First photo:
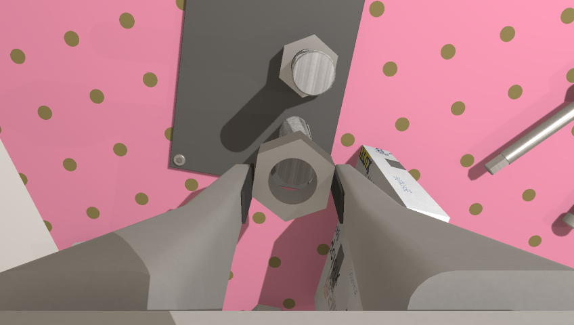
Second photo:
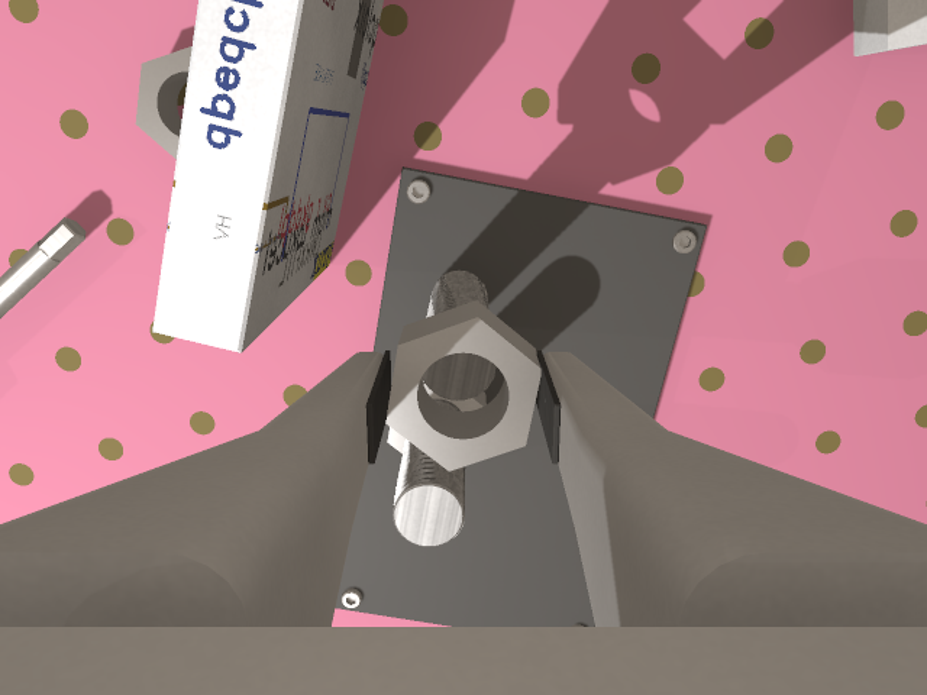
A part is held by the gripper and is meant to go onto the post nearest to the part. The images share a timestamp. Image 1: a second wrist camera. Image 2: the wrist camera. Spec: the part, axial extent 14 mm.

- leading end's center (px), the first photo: (292, 169)
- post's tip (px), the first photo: (295, 166)
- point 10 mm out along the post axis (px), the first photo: (295, 174)
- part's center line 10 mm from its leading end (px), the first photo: (292, 178)
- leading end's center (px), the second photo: (463, 372)
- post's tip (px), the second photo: (457, 365)
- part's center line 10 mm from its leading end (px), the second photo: (463, 389)
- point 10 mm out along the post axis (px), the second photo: (457, 382)
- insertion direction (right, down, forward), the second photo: [0.00, -0.28, 0.96]
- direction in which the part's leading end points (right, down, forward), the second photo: [0.00, -0.28, 0.96]
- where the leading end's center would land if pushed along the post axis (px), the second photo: (463, 366)
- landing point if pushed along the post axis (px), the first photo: (292, 166)
